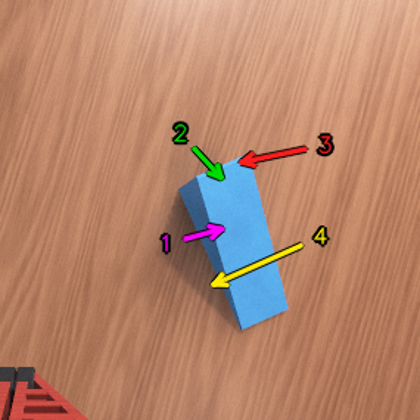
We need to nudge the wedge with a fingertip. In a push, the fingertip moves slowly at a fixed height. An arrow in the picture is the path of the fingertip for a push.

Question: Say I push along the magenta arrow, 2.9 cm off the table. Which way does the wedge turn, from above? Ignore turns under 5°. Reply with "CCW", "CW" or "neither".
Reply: neither
